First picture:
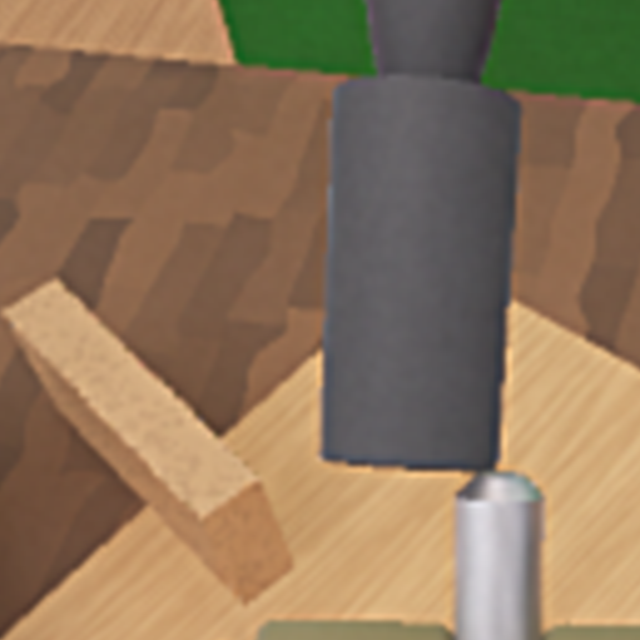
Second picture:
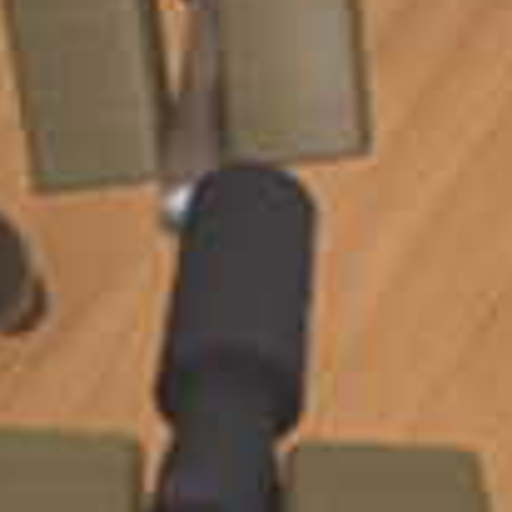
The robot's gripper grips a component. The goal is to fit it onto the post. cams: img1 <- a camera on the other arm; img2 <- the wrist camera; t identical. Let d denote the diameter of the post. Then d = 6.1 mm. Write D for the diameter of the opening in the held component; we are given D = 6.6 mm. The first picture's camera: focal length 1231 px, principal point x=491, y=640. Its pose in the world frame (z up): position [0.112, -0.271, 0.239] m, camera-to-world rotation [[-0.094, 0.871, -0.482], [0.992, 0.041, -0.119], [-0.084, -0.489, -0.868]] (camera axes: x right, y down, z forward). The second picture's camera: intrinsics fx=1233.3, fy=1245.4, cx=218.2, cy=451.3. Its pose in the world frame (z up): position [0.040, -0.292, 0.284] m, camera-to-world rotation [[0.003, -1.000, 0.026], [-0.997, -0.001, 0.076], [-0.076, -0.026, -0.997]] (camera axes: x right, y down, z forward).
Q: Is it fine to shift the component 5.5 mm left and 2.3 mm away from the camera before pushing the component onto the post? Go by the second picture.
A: No. Tilt the component's rear end 5° toward the camera, pivoting on its leading end. Then make that move, and slide it straight on.
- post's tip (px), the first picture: x=499, y=474
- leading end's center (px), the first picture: x=409, y=465
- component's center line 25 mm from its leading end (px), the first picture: x=430, y=55
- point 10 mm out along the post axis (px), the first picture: x=501, y=318
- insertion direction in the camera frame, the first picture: [-0.01, 0.97, 0.26]
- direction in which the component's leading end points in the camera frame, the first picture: [-0.06, 0.98, 0.19]
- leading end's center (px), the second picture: x=251, y=214
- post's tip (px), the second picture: x=188, y=226
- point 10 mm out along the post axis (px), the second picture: x=179, y=295
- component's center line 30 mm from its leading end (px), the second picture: x=218, y=477
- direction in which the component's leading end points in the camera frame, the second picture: [0.10, -0.75, 0.65]
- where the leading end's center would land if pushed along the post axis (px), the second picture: x=251, y=210
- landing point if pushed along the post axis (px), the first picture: x=409, y=475
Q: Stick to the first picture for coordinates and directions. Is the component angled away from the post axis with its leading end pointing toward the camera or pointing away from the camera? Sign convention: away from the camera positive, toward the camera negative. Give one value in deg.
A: -4
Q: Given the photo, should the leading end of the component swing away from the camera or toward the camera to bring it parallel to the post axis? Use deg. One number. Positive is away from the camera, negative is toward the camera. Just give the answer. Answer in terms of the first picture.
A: +4
